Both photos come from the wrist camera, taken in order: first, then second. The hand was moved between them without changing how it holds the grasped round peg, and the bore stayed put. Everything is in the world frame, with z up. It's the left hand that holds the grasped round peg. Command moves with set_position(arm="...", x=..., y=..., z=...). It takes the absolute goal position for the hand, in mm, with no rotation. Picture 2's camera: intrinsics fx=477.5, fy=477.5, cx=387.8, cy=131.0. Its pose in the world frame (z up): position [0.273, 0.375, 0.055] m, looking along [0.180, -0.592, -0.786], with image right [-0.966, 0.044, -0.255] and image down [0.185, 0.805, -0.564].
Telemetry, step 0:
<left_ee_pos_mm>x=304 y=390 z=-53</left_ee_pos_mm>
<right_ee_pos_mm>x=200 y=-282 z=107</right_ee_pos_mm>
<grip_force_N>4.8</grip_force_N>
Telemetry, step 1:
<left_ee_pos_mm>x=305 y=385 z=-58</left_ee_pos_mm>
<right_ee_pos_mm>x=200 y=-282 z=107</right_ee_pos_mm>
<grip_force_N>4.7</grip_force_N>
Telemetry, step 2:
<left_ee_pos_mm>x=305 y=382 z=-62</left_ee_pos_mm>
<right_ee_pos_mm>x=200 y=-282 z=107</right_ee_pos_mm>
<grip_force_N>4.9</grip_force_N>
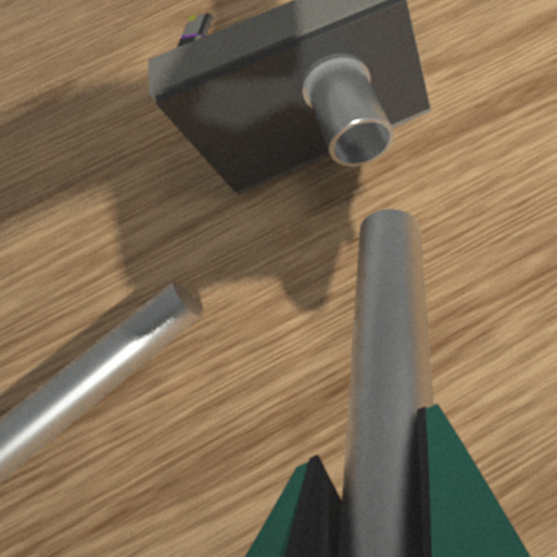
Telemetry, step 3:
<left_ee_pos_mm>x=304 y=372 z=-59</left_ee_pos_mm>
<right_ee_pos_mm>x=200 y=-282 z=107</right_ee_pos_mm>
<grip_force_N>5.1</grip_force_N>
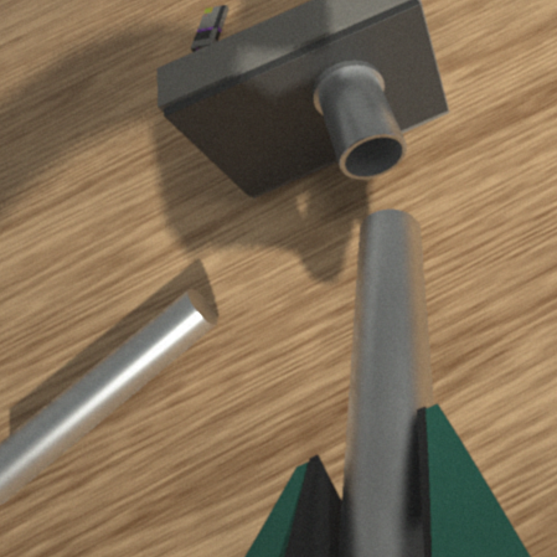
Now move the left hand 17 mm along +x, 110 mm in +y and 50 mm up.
set_position(arm="left", x=321, y=482, z=-9)

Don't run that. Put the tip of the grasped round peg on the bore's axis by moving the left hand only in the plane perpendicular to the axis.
set_position(arm="left", x=301, y=371, z=-66)

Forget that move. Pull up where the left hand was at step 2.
x=305 y=382 z=-62
